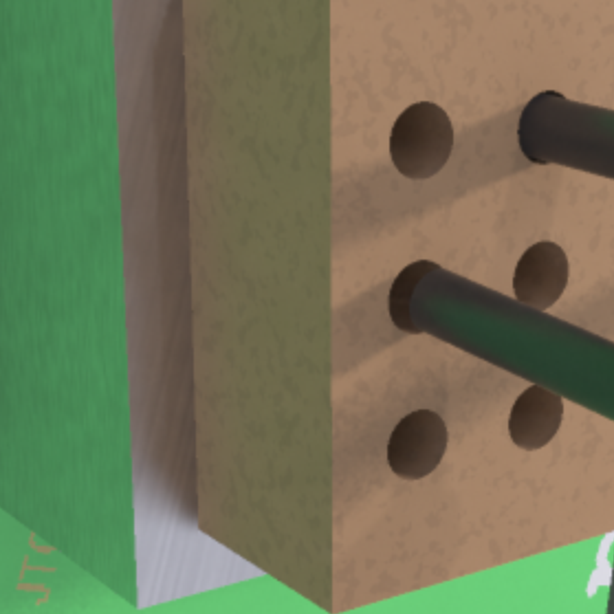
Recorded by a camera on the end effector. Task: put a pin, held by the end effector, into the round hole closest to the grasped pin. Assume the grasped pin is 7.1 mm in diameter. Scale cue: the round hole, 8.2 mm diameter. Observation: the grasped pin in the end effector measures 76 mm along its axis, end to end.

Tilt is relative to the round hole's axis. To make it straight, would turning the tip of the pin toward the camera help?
No

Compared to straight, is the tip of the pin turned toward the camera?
Yes

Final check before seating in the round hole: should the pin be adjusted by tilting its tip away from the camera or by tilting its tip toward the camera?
It should be adjusted by tilting its tip 8° away from the camera.

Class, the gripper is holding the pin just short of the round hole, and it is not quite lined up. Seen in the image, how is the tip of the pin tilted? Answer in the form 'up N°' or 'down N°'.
up 2°
